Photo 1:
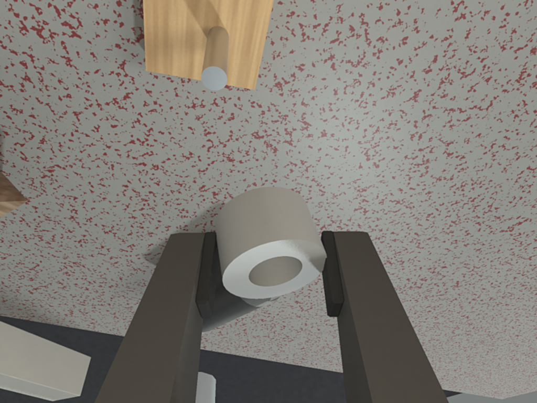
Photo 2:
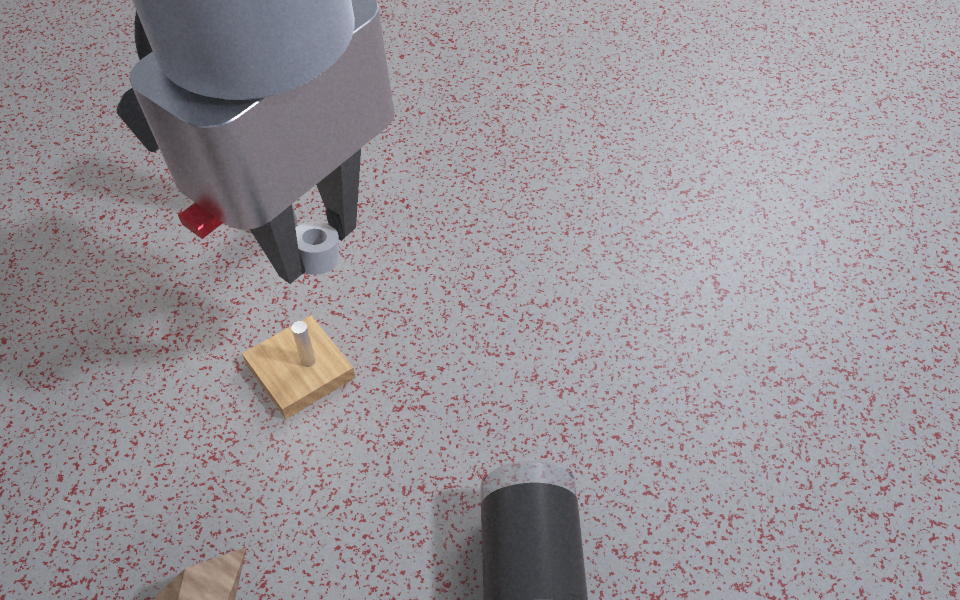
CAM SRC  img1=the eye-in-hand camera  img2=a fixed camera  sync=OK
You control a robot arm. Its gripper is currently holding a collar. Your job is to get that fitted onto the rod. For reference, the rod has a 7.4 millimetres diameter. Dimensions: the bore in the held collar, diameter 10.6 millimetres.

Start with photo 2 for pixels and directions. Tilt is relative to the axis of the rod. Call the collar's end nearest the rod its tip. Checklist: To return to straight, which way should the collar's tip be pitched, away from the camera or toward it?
The tip should be pitched 5° away from the camera.

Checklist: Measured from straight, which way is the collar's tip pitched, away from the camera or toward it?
The tip is pitched 5° toward the camera.

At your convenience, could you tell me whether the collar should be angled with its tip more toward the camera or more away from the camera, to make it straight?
Away

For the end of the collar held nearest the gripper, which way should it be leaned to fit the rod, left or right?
left

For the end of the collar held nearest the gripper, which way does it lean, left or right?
right

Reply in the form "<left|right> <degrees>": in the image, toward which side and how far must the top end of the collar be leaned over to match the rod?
left 8

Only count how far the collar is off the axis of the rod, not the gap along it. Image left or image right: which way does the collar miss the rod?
Image right
